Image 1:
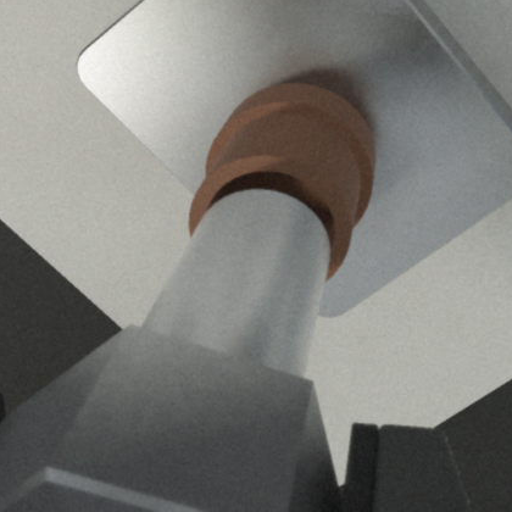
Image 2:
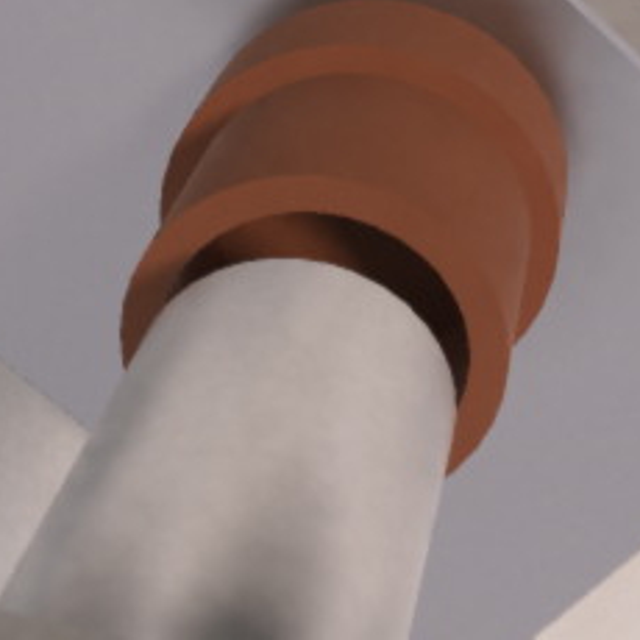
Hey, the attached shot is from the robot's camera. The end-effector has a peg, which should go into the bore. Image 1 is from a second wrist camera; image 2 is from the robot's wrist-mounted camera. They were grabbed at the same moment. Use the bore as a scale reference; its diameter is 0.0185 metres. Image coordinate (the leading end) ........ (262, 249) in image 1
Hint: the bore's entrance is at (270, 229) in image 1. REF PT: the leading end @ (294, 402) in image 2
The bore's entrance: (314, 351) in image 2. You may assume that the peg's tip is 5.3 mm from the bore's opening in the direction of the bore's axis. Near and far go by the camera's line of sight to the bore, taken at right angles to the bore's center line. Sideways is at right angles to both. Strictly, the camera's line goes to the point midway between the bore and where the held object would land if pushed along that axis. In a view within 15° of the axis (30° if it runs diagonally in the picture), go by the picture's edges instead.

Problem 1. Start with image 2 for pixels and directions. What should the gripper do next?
It's lined up and straight, so slide it straight in.
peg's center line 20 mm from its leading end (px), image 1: (224, 350)
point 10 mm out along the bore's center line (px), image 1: (254, 270)
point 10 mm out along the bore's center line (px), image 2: (277, 450)
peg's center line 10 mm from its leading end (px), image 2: (253, 511)
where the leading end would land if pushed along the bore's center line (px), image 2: (313, 352)
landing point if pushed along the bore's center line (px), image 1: (270, 229)
